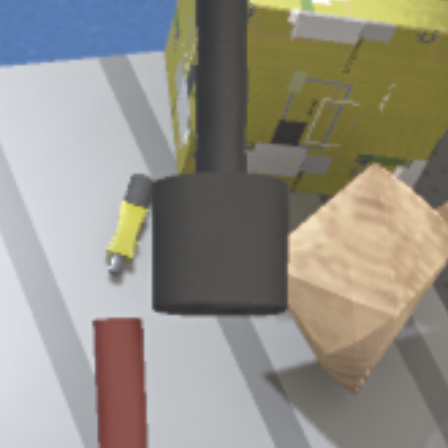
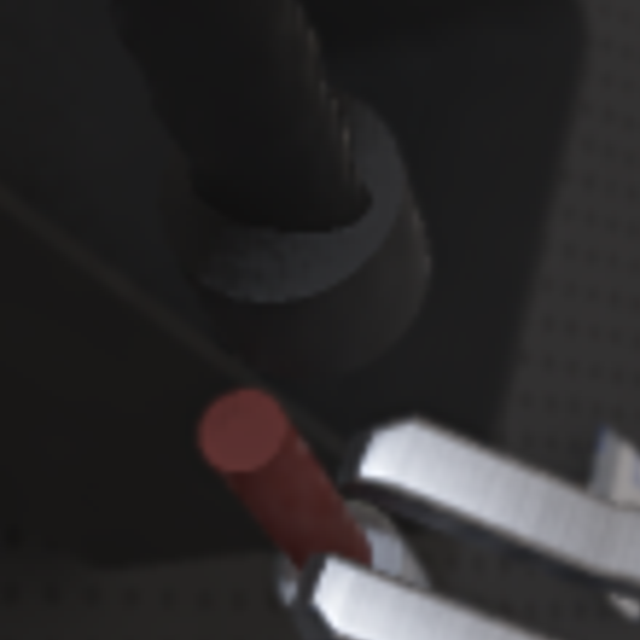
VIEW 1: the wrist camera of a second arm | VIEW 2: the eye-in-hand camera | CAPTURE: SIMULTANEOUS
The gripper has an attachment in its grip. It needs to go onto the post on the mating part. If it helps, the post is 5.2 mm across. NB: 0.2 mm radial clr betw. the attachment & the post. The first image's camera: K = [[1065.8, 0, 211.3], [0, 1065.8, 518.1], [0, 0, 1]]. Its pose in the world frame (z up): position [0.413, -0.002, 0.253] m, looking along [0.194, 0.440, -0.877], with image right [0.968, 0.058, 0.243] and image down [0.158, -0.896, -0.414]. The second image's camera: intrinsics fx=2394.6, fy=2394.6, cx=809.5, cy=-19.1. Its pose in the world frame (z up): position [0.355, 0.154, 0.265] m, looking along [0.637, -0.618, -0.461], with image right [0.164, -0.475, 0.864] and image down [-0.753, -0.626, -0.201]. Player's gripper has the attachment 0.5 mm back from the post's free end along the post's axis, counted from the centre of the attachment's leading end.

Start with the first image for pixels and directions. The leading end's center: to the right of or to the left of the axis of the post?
right
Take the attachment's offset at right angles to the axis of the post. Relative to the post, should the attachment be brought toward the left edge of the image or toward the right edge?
It should be brought toward the left edge.
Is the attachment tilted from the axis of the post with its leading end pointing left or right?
left
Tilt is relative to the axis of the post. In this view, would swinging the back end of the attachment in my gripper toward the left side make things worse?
No
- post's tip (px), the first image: (117, 320)
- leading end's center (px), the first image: (219, 311)
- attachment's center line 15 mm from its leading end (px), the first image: (220, 161)
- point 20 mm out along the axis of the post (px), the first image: (108, 120)
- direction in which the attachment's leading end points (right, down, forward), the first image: [-0.01, 0.99, 0.11]
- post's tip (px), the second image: (242, 431)
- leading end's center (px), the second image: (317, 274)
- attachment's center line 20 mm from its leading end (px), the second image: (256, 130)
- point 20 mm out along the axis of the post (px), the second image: (157, 316)
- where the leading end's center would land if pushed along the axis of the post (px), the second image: (318, 277)
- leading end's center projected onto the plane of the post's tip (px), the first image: (219, 316)
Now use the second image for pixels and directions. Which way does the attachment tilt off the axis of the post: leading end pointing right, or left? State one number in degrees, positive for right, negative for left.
-1.5
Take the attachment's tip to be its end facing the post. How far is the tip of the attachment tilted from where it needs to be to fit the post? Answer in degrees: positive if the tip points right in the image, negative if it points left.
-1.5°
